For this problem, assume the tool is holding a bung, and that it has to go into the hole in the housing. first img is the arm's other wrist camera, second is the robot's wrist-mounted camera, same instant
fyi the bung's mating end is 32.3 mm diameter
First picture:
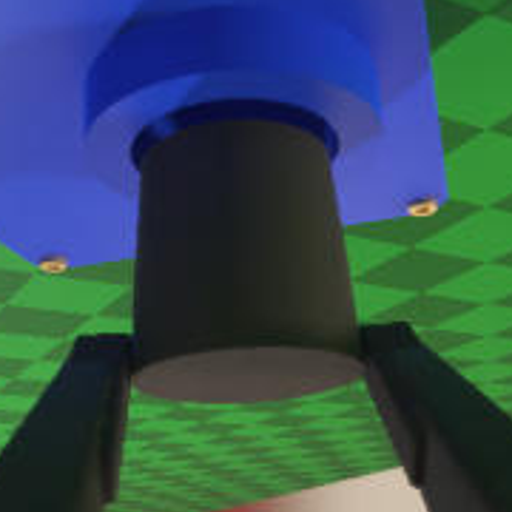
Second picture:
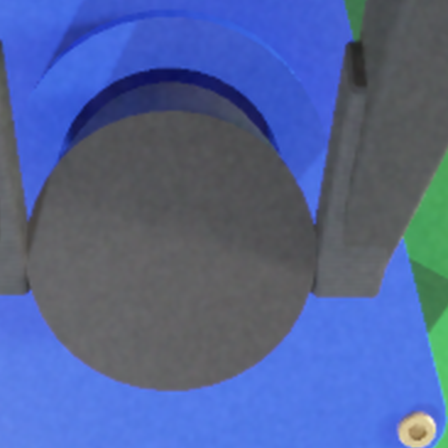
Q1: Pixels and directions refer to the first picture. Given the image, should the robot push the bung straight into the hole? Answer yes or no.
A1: Yes. It's lined up and straight, so guide it straight in.
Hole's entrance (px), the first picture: (235, 153)
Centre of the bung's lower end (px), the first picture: (235, 167)
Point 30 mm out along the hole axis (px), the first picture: (245, 336)
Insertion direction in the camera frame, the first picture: [-0.06, -0.96, 0.28]
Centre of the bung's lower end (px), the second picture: (169, 186)
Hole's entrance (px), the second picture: (169, 182)
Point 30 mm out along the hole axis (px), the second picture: (170, 239)
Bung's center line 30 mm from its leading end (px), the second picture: (171, 246)
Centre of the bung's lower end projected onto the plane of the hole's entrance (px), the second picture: (169, 182)
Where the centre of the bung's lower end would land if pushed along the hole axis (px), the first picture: (235, 154)
